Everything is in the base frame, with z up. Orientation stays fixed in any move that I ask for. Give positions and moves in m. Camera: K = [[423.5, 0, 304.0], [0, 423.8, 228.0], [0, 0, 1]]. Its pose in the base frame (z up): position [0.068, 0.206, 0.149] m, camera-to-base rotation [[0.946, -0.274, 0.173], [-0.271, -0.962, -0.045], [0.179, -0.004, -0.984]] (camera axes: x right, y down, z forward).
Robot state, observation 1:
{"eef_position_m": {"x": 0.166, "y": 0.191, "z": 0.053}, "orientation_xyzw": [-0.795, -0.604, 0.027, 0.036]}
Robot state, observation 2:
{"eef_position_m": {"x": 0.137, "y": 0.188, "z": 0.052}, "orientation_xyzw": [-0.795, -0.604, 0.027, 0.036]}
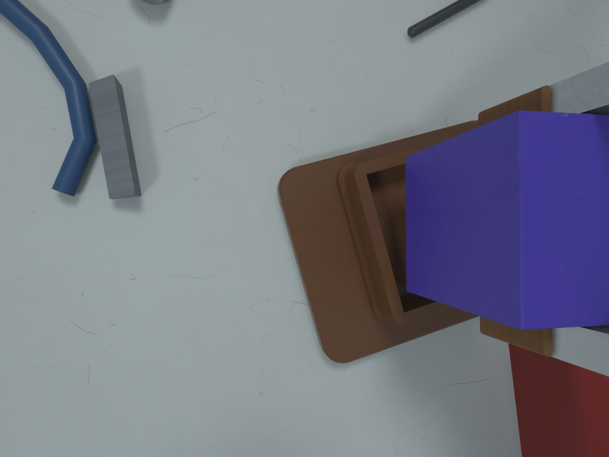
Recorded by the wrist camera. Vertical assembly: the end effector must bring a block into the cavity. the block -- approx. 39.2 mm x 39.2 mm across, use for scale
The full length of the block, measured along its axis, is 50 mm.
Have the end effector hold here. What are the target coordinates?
{"x": 0.137, "y": 0.188, "z": 0.052}

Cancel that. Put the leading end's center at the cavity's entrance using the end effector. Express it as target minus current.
{"x": 0.000, "y": 0.000, "z": -0.010}

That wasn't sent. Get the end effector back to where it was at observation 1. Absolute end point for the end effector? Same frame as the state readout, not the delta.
{"x": 0.166, "y": 0.191, "z": 0.053}
